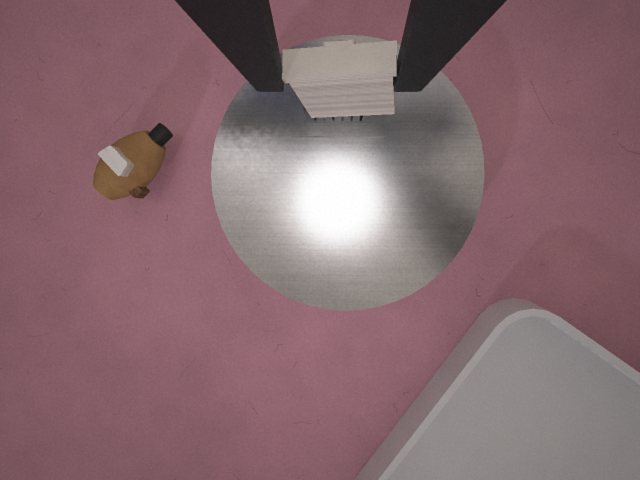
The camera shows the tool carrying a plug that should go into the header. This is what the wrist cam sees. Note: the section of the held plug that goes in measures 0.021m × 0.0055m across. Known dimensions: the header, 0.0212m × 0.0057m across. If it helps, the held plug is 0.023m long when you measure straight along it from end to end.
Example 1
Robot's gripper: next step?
Swing the plug's rear end 9 degrees right and 8 degrees toward the bottom of the picture, pivoting on its leading end. Move the plug 4 mm left and 3 mm toward the top of the picture. Then slide it straight in.

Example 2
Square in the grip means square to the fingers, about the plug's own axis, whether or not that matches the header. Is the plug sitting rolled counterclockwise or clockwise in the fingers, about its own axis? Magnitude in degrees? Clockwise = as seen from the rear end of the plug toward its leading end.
1 degree clockwise
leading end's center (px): x=352, y=105
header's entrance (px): x=338, y=113
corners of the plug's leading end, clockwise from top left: x=312, y=97, x=395, y=92, x=394, y=114, x=311, y=118
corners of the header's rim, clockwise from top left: x=303, y=103, x=372, y=103, x=372, y=123, x=303, y=122
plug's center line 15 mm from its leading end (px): x=344, y=79
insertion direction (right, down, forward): [0.04, -0.09, 1.00]
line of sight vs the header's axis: 12 degrees
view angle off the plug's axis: 22 degrees
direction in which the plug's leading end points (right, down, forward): [0.20, 0.05, 0.98]

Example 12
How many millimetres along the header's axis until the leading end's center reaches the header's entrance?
Unclear from nearly end-on: roughly 15 to 29 mm. A side view would help.
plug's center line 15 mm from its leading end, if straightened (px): x=355, y=88
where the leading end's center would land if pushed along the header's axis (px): x=349, y=123
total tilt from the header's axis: 12 degrees
